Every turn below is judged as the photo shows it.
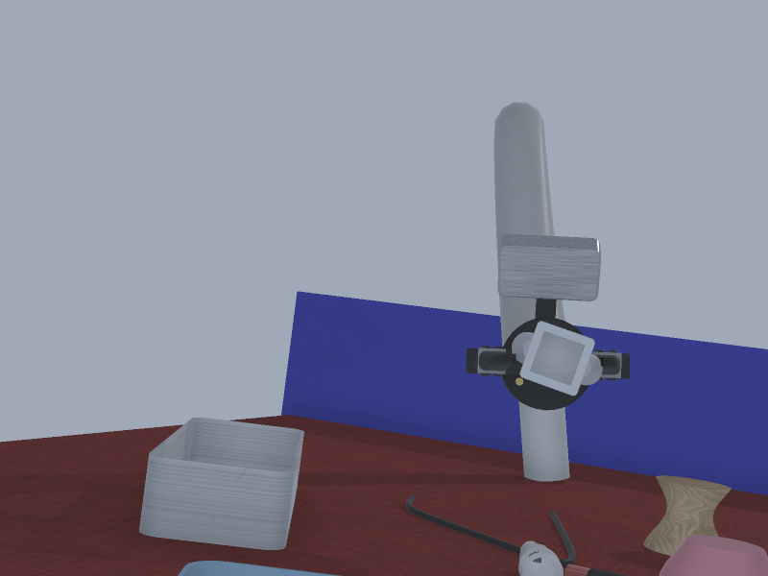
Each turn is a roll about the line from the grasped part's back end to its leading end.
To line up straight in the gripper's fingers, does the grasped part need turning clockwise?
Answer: no
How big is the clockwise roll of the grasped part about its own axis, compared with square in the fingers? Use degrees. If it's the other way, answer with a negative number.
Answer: 18
